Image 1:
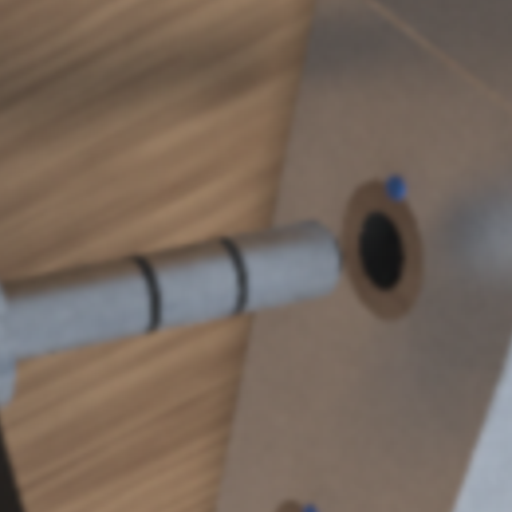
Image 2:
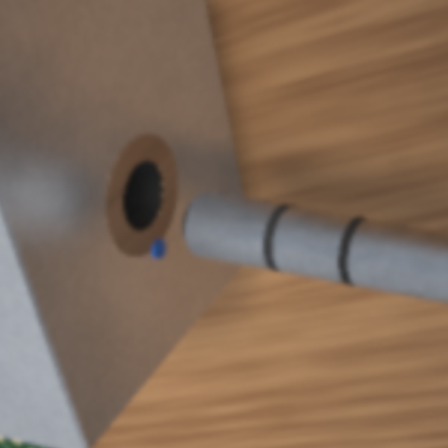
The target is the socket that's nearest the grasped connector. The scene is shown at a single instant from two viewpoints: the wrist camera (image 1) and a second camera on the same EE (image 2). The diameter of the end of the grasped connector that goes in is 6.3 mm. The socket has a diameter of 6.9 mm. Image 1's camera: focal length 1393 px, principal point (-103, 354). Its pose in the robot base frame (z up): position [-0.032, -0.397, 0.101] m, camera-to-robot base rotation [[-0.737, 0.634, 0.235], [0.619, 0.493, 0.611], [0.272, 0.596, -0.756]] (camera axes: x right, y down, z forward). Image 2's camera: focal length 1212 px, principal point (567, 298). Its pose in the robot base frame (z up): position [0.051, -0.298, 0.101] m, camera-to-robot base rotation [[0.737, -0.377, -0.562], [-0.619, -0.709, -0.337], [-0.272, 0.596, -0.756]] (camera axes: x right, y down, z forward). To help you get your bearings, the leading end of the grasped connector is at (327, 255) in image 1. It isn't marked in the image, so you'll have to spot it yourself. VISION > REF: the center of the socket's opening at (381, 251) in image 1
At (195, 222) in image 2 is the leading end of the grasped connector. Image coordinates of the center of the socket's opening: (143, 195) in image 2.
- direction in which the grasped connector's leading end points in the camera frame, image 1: [0.95, -0.20, 0.23]
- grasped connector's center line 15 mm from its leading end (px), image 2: (339, 248)
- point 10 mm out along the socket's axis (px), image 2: (237, 211)
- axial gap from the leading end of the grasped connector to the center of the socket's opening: 6 mm
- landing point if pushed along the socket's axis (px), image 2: (140, 212)
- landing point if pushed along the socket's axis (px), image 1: (391, 244)
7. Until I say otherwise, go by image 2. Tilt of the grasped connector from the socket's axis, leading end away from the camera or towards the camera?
away
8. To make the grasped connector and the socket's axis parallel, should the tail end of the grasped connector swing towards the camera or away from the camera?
away
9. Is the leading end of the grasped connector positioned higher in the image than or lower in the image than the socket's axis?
lower
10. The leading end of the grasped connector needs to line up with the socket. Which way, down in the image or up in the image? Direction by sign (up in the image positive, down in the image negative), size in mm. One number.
2
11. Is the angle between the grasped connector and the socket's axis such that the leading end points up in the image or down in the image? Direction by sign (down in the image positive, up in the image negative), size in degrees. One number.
0
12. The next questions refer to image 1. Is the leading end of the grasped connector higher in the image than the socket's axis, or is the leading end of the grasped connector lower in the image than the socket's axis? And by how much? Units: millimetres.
0 mm
